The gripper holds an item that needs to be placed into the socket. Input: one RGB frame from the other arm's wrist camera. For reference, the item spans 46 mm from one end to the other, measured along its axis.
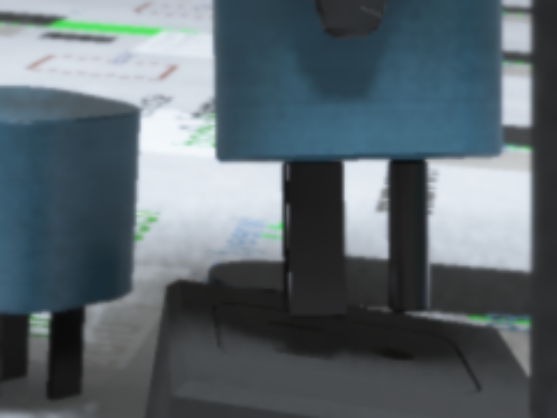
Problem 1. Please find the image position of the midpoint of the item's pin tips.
(358, 313)
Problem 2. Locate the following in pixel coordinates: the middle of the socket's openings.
(343, 346)
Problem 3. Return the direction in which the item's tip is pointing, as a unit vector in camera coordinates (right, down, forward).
[0.02, 0.99, 0.11]
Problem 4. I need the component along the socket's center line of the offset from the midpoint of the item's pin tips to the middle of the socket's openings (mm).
4.3 mm
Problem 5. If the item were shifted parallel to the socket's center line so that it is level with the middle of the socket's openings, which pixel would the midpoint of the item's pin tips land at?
(351, 348)
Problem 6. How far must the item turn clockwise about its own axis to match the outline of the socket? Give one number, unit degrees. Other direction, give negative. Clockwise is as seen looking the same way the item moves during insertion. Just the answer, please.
-2
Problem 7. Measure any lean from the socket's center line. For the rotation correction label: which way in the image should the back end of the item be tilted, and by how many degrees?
Right, 12°
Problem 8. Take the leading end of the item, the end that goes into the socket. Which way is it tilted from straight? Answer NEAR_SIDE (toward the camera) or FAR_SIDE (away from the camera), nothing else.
NEAR_SIDE
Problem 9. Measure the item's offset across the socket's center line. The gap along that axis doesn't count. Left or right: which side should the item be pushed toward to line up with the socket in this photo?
left
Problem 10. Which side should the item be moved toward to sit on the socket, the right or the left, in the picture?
left
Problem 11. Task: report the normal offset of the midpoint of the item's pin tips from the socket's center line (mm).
1.1 mm
